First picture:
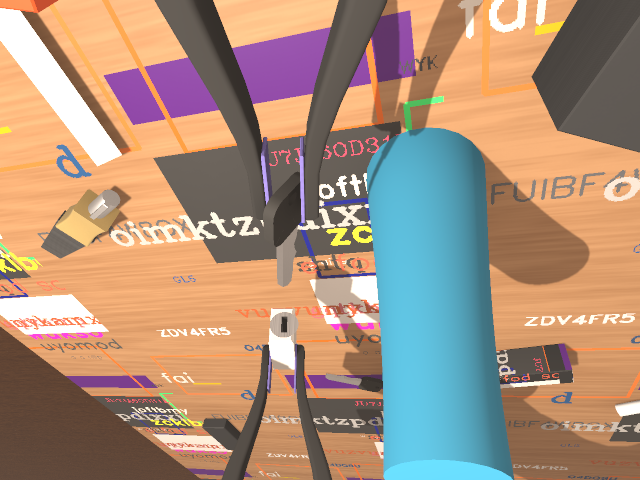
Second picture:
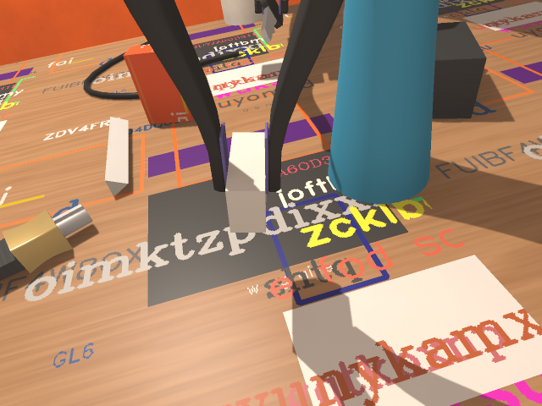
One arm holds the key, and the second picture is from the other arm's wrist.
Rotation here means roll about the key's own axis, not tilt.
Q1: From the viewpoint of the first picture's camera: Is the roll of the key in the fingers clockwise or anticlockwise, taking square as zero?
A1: clockwise
